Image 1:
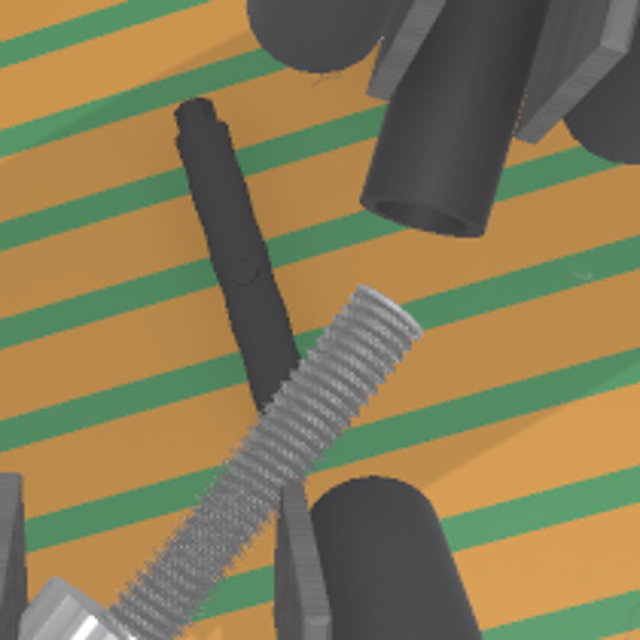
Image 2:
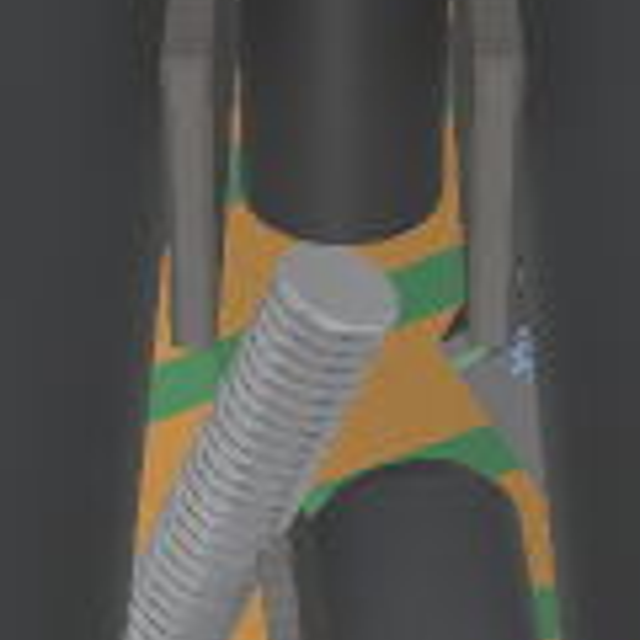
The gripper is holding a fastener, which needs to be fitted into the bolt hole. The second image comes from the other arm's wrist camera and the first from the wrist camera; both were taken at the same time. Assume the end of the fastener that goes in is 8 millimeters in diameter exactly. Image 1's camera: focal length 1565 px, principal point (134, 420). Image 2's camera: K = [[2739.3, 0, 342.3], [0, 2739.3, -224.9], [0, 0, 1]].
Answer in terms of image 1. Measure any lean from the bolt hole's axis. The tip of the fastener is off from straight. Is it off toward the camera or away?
away
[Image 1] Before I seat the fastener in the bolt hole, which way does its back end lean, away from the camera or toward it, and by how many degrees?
Toward the camera, by 3 degrees.
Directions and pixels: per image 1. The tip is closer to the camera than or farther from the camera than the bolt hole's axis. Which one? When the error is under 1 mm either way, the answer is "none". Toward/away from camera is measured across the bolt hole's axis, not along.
Farther
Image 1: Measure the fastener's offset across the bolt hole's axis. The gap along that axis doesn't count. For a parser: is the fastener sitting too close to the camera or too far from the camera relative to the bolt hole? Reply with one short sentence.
It is too far from the camera.
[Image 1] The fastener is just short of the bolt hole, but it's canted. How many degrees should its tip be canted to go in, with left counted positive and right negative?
+21°
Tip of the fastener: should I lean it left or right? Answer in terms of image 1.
Left.
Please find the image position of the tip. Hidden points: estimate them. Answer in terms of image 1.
(391, 308)
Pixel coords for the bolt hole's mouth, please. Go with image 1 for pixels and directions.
(421, 217)
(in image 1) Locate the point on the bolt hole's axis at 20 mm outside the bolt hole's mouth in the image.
(361, 422)
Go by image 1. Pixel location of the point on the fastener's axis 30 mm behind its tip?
(195, 559)
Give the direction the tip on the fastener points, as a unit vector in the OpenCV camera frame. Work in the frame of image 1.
[0.62, -0.79, 0.03]
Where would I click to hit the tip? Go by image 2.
(341, 283)
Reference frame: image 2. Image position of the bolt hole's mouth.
(342, 182)
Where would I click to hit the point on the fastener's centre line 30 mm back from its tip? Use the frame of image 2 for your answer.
(172, 622)
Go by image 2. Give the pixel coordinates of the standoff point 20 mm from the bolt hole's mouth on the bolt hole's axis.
(342, 443)
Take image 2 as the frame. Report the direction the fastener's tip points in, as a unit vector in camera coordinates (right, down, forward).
[0.37, -0.82, -0.44]
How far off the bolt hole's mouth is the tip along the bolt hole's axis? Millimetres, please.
8.8 mm
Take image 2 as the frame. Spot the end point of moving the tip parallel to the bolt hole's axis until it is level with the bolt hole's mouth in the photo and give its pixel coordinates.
(341, 165)
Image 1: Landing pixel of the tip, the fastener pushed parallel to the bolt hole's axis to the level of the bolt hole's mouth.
(417, 220)
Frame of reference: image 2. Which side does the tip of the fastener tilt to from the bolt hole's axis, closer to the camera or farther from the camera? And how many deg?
0°
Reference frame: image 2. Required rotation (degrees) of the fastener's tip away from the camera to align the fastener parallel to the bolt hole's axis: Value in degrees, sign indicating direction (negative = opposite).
0
